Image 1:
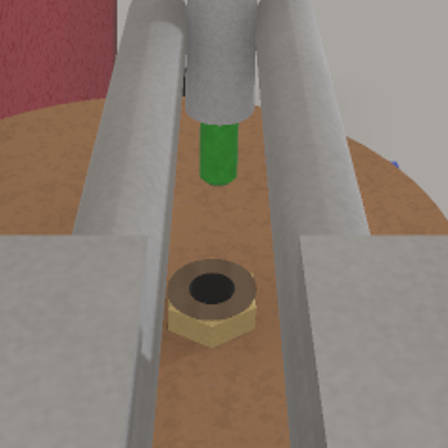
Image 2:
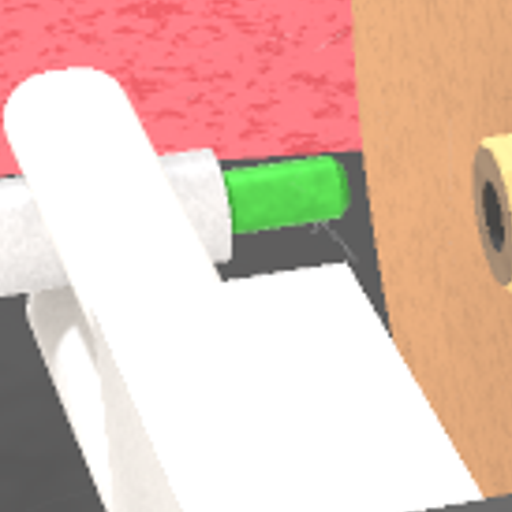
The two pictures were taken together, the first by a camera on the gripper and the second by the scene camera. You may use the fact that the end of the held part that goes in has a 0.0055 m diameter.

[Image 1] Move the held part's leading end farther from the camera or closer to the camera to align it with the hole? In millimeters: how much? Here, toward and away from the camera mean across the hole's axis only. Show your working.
Image 1: tip at (218, 178), hole at (212, 288)
Image 2: tip at (343, 185), hole at (493, 216)
Let g be the gap along the axis, d the offset away from image 1's camera, and s the offset to the right in image 1
s ≈ 0.5 mm
In image 1 it looks 14.0 mm out along the axis: 0.79 g + 0.61 d = 14.0
In image 2 it looks 12.4 mm out along the axis: 0.97 g + 0.22 d - 0.12 s = 12.4
Solving: g = 10.8 mm, d = 8.9 mm
=> 8.9 mm closer
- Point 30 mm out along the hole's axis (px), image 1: (216, 83)
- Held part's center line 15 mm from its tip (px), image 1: (220, 81)
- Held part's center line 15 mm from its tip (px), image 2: (172, 211)
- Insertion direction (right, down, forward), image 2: [0.94, -0.19, 0.29]
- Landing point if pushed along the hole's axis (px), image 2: (464, 166)
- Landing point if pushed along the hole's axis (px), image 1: (216, 247)
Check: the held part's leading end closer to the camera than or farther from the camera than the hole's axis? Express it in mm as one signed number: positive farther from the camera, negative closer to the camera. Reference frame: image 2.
7.5
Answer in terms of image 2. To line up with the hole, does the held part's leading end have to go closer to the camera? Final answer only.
Yes
